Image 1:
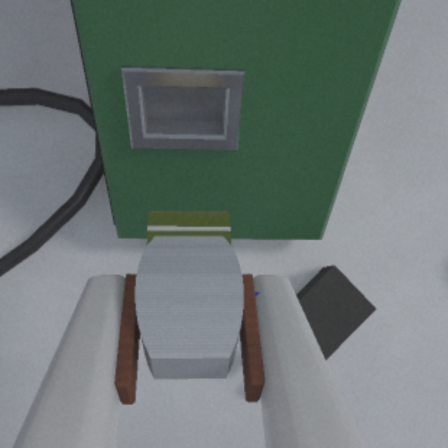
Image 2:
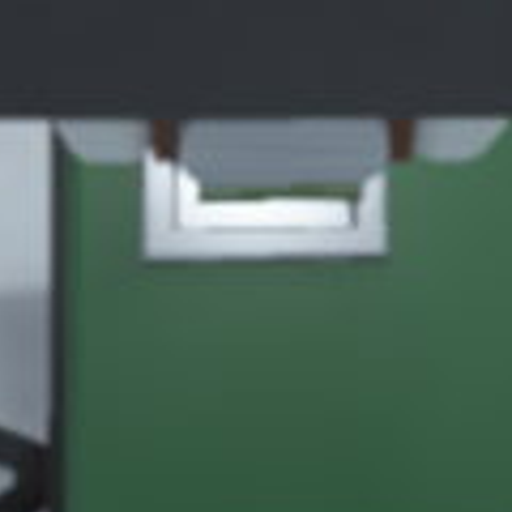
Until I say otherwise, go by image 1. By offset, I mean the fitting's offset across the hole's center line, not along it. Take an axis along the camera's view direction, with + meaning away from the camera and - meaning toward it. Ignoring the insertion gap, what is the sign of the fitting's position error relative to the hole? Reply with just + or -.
+
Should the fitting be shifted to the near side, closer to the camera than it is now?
Yes
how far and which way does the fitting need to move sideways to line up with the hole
0.8 mm left
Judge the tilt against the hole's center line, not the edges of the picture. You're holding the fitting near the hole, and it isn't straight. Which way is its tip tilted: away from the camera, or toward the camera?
toward
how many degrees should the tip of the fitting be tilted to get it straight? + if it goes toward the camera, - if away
-4°
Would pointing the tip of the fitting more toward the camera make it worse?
Yes
